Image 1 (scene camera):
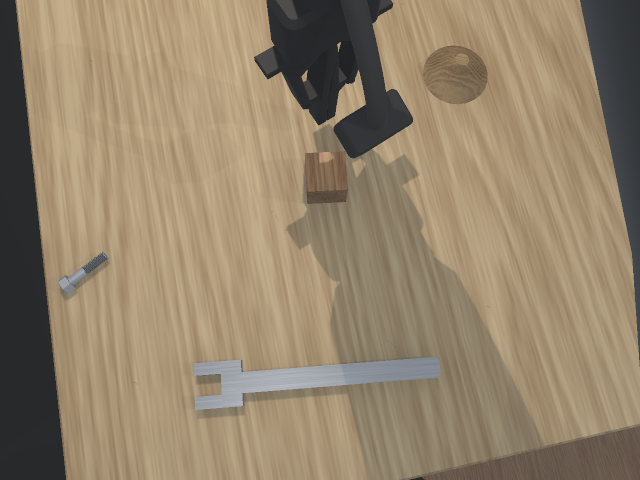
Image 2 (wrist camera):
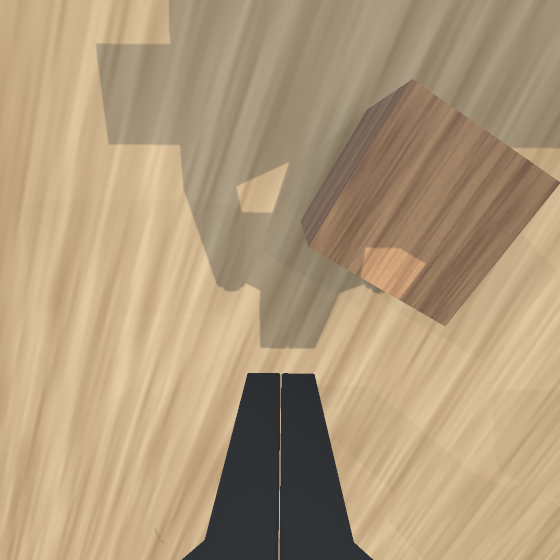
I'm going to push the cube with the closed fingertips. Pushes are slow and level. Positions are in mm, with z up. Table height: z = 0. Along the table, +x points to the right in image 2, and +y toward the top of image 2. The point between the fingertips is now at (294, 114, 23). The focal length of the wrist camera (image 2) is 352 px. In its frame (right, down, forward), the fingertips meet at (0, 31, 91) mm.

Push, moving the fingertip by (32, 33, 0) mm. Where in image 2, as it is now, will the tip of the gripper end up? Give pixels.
(418, 277)

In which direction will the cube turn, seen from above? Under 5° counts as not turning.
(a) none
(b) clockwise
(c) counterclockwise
c

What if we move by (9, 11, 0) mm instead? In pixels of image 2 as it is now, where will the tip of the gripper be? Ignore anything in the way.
(317, 362)

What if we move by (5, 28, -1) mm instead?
(301, 295)
